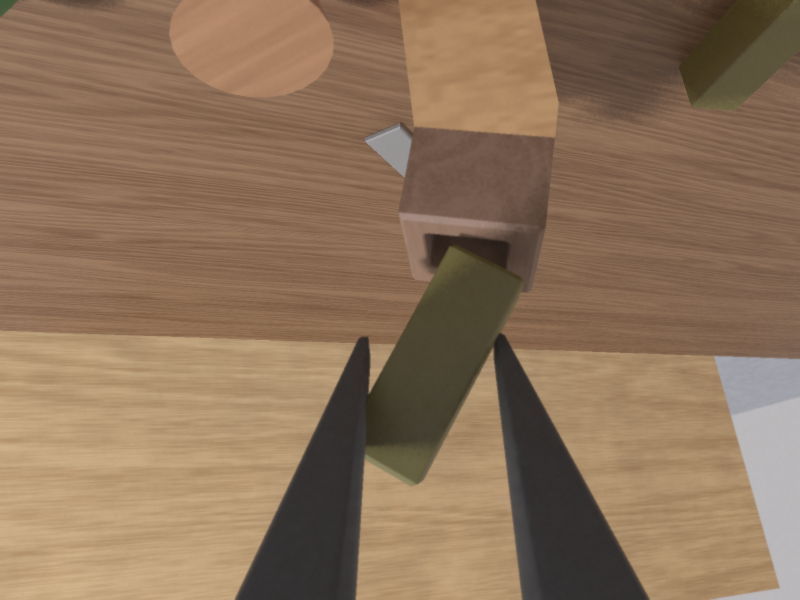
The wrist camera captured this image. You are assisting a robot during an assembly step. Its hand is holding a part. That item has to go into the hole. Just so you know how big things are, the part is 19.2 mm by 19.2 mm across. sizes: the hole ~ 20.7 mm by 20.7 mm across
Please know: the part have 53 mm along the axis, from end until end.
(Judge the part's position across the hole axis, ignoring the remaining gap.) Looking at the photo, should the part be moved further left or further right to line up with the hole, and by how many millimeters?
Further left, 6 mm
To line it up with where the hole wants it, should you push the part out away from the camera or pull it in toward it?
Push out
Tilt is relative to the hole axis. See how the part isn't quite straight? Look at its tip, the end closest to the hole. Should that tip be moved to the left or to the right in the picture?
Left
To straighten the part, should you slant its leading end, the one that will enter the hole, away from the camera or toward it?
away
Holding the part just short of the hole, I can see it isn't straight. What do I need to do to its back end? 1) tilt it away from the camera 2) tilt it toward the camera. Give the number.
2
